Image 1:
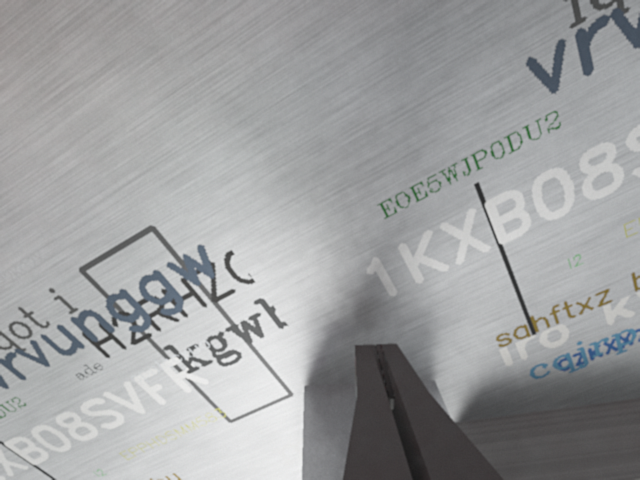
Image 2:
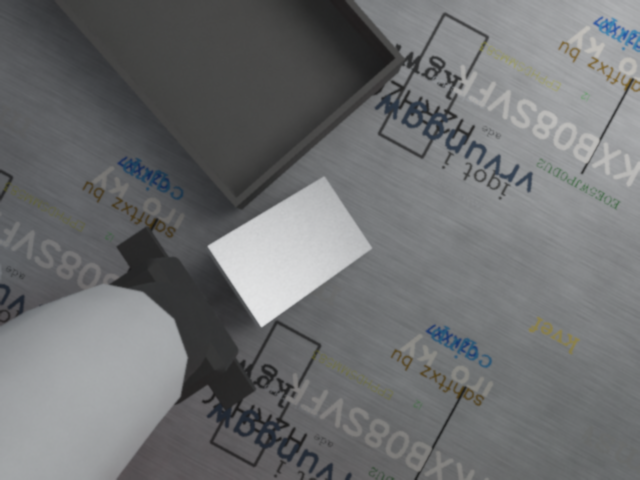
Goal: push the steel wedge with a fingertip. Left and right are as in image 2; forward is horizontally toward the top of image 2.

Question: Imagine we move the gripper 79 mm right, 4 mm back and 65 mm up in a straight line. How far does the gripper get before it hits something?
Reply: About 33 mm
